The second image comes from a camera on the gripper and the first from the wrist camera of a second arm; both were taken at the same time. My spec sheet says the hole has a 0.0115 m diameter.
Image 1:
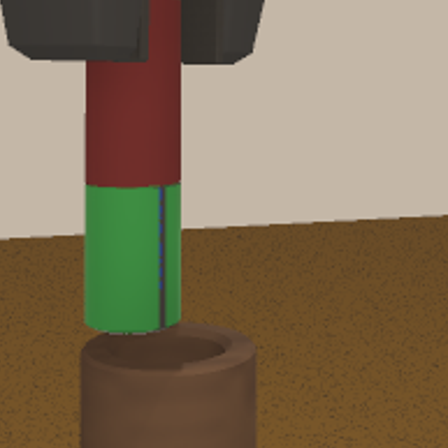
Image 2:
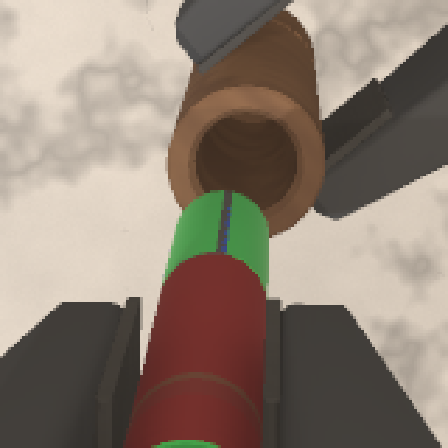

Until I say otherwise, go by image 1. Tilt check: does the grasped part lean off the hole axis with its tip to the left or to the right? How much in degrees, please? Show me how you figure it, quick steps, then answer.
Tip at [132, 322]
20 mm back along its center line: [133, 140]
If it were straight, that would be at [132, 140]
The difference has a component of 0.8 px to the right
At about 9.09 px/mm, that's 0.8 / 9.09 = 0.1 mm
Its tail end leans asin(0.1 / 20) = 0° that way
Answer: 0°

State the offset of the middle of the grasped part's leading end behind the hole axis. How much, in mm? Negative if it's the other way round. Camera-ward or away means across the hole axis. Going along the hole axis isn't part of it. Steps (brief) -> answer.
Image 1: tip at [132, 322], hole at [168, 344]
Image 2: tip at [222, 236], hole at [246, 165]
Let g be the gap along the axis, d the offset away from image 1's camera, and s the offset to the right in image 1
s ≈ -3.8 mm
In image 1 it looks 2.4 mm out along the axis: 0.96 g + 0.28 d + 0.01 s = 2.4
In image 2 it looks -1.9 mm across the axis (right is positive): -0.66 d - 0.75 s = -1.9
Solving: g = 0.4 mm, d = 7.2 mm
Answer: 7.2

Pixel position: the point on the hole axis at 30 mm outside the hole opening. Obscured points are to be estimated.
[167, 50]

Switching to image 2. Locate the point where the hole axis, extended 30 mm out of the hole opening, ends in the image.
[233, 303]

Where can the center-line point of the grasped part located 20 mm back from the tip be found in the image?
[209, 332]

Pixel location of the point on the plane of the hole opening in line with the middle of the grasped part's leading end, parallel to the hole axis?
[222, 234]

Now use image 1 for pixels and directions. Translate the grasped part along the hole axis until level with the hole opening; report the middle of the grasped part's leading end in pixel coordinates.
[132, 326]
